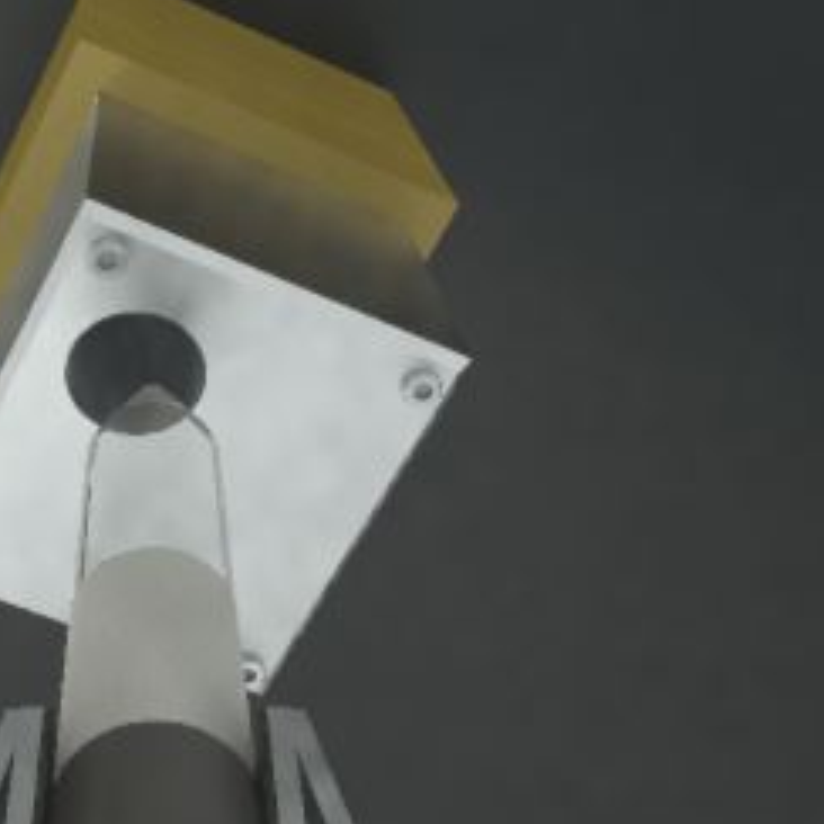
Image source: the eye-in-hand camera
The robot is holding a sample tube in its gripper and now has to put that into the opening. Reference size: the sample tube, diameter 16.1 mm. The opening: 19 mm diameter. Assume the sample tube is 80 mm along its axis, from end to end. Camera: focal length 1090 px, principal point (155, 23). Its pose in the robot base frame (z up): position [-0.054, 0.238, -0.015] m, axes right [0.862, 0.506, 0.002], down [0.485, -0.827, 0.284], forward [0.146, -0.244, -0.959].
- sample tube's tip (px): (152, 398)
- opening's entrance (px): (135, 374)
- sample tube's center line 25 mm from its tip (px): (153, 521)
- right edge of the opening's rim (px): (206, 375)
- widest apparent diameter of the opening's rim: 142 px
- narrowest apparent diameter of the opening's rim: 123 px
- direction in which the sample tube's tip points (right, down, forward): [0.00, -0.20, 0.98]
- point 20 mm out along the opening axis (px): (133, 476)
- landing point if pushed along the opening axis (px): (152, 387)
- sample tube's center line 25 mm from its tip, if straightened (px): (152, 538)
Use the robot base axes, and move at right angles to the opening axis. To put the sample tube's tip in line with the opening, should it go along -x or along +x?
-x
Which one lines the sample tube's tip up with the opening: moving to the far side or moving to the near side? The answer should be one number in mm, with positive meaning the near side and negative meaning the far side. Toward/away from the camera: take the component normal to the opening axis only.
2.0
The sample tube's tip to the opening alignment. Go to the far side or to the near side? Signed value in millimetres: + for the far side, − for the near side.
-2.0
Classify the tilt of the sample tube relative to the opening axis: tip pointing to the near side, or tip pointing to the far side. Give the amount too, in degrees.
5° to the far side
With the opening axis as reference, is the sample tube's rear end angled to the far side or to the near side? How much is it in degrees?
5° to the near side
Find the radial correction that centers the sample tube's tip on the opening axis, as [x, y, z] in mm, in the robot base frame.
[-3.0, 0.6, 0.0]
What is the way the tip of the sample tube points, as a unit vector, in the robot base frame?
[0.04, -0.08, -1.00]
